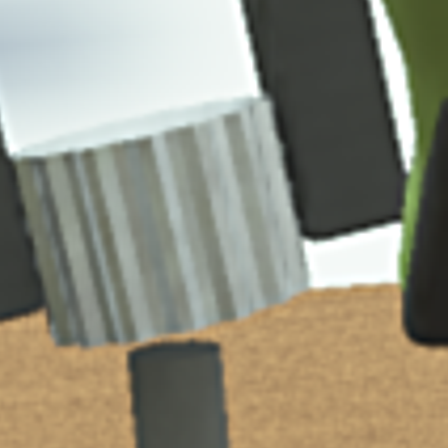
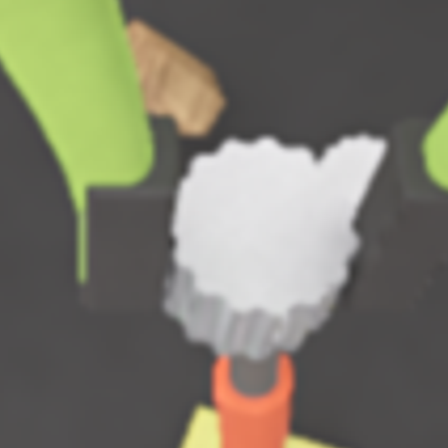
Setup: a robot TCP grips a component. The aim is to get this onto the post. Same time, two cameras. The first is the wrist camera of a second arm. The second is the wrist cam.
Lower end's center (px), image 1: x=181, y=311
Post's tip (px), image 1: x=173, y=350
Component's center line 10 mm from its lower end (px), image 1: x=152, y=183
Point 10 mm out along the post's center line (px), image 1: x=162, y=220
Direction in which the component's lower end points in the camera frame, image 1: [0.22, 0.95, 0.21]
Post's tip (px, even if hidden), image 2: x=254, y=279
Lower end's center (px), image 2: x=246, y=276
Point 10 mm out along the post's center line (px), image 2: x=254, y=240
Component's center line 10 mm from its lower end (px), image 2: x=258, y=241
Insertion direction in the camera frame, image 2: [0.13, 0.38, 0.92]
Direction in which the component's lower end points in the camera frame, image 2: [0.00, 0.33, 0.95]
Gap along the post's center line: 0.3 cm
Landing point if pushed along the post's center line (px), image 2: x=246, y=286
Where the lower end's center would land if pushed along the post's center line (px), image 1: x=184, y=346
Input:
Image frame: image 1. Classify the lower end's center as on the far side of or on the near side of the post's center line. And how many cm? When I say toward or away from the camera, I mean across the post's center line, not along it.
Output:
0.1 cm to the far side
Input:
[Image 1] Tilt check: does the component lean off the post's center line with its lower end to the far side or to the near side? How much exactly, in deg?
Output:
2.4° to the near side
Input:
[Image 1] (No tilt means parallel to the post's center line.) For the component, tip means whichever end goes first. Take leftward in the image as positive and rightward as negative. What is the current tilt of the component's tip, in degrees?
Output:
-7.9°
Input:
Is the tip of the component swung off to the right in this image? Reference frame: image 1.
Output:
Yes.
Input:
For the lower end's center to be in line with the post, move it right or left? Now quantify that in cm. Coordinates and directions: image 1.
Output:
0.1 cm left
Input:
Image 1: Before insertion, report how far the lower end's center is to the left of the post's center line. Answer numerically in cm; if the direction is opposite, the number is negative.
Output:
-0.1
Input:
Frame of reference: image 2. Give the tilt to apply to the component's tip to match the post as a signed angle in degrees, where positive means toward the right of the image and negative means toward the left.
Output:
+7.7°
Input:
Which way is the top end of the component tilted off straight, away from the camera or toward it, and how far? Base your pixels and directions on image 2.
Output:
Toward the camera, 3.1 degrees
